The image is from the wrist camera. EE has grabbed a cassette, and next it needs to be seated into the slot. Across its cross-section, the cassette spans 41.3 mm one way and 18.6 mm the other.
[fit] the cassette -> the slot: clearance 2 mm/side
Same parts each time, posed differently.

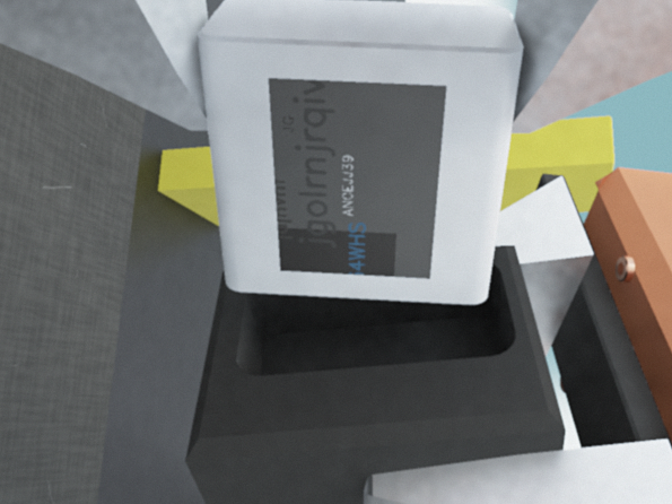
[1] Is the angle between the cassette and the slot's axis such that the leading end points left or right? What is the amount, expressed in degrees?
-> Left, 8°
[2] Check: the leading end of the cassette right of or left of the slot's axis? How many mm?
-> Left, 1.2 mm
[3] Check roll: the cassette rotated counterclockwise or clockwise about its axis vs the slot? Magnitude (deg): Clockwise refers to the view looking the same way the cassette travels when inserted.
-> Clockwise, 5°
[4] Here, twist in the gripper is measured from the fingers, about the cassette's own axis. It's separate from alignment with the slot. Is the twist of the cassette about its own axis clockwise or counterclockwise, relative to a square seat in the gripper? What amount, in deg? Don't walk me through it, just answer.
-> Clockwise, 5°
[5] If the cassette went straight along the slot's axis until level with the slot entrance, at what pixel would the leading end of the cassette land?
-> [364, 298]
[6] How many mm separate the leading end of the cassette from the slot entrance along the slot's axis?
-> 8.0 mm

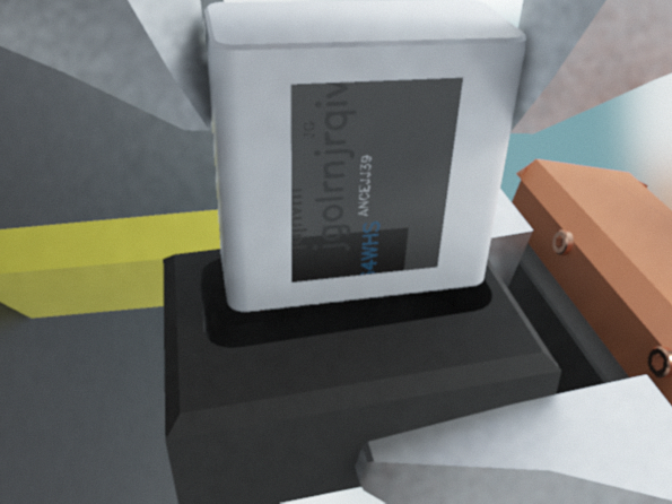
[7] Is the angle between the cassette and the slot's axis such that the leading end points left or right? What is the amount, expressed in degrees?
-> Left, 2°
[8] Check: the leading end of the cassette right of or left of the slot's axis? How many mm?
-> Right, 1.1 mm
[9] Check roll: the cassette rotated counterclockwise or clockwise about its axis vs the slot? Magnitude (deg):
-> 0°
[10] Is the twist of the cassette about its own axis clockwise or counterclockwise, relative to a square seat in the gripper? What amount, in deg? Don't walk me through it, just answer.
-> Counterclockwise, 13°
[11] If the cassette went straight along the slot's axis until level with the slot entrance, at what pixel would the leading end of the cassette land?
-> [351, 270]
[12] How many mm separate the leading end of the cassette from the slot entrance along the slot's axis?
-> 0.9 mm

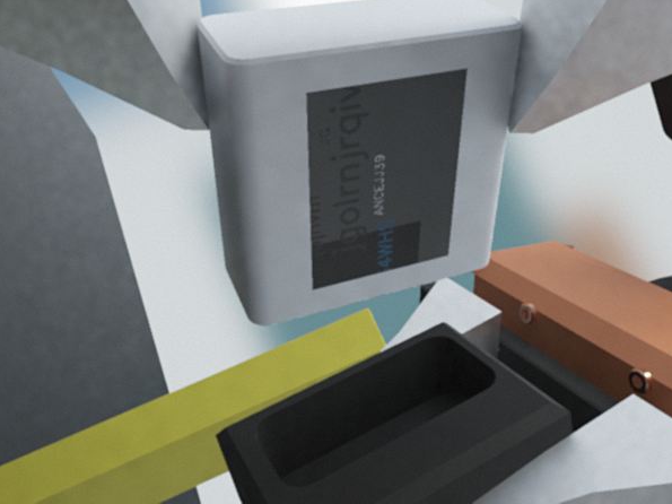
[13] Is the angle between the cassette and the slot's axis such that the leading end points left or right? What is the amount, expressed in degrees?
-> Left, 11°
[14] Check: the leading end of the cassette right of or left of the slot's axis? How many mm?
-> Right, 2.8 mm
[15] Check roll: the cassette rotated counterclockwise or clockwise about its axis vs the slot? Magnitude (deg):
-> Clockwise, 5°
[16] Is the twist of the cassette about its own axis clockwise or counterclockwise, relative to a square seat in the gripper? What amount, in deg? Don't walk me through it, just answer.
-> Counterclockwise, 23°
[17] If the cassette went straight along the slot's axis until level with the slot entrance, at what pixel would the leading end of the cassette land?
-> [395, 419]
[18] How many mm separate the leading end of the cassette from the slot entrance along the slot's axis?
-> 32.9 mm

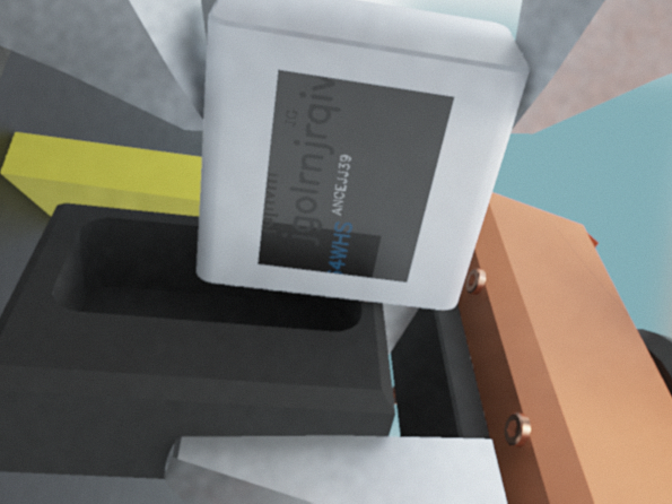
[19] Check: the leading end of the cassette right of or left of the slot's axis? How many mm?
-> Right, 17.7 mm
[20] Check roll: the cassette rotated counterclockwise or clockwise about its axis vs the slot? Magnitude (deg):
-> Clockwise, 3°
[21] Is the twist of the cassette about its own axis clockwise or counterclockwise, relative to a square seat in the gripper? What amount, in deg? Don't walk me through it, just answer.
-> 0°
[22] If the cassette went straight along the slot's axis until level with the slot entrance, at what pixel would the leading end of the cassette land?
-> [329, 264]
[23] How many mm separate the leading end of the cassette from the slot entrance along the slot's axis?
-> 0.5 mm

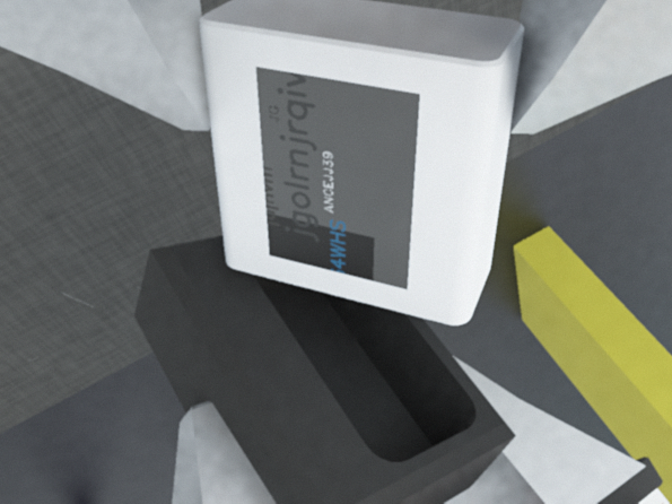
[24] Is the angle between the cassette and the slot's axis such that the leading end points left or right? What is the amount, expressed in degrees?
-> Right, 20°
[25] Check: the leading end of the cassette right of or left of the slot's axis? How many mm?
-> Left, 5.2 mm
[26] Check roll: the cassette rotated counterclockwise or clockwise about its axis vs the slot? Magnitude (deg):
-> Counterclockwise, 32°
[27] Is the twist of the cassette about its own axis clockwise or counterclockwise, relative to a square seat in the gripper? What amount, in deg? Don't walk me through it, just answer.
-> Clockwise, 22°
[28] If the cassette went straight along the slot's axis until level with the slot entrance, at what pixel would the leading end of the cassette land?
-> [340, 300]
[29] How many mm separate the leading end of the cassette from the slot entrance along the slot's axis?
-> 9.1 mm

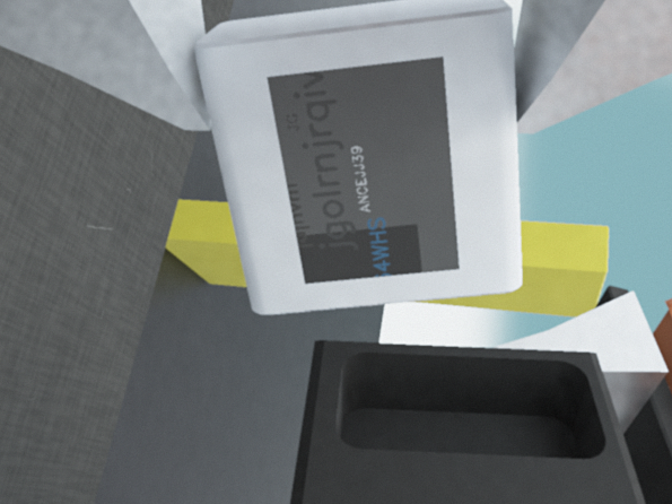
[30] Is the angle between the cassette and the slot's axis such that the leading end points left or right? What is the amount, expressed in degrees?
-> Right, 9°
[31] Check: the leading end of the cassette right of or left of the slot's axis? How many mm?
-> Left, 15.5 mm
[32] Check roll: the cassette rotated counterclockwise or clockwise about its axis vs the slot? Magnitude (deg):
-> Counterclockwise, 1°
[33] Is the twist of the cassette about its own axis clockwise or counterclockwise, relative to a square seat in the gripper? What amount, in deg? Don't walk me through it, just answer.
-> Clockwise, 3°
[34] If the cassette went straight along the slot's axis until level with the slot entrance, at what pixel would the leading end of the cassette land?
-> [381, 385]
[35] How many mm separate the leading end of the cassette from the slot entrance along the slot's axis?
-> 24.8 mm

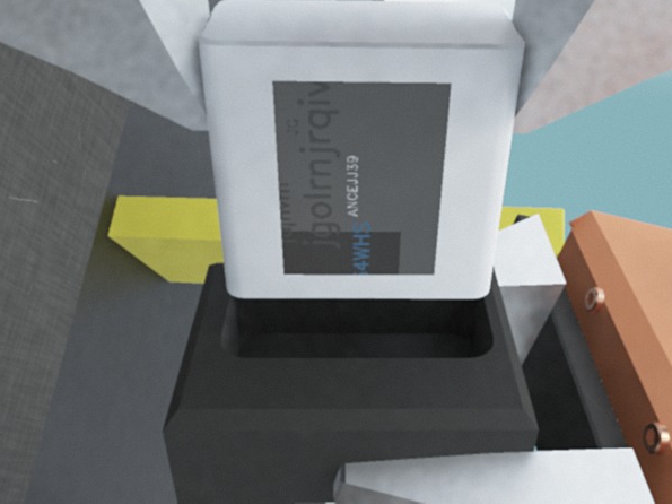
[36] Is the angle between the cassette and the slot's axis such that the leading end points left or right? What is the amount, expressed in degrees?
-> 0°
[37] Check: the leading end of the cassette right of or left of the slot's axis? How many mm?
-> 0.0 mm
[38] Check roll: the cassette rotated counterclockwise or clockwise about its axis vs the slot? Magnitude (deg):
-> 0°
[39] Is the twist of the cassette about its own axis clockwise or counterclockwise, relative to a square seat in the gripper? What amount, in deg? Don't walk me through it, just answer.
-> 0°
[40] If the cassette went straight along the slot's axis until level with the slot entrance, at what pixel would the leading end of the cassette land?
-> [357, 311]
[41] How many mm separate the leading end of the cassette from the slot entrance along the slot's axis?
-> 10.3 mm

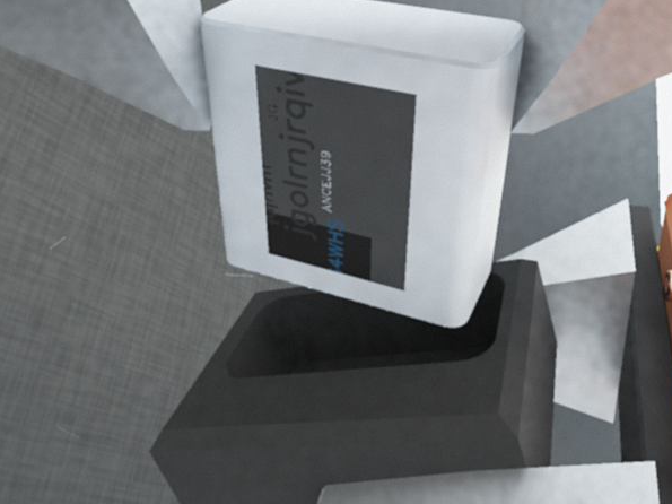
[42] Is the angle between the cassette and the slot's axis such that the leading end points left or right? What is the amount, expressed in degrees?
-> Left, 17°
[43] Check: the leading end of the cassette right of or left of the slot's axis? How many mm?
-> Right, 2.7 mm
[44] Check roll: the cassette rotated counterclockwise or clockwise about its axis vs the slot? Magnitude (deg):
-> Clockwise, 8°
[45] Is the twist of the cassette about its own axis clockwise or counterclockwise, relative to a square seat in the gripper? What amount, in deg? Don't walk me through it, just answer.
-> Clockwise, 24°
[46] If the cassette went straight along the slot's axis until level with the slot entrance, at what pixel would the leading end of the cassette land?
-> [371, 299]
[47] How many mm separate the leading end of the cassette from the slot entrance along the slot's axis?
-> 7.1 mm
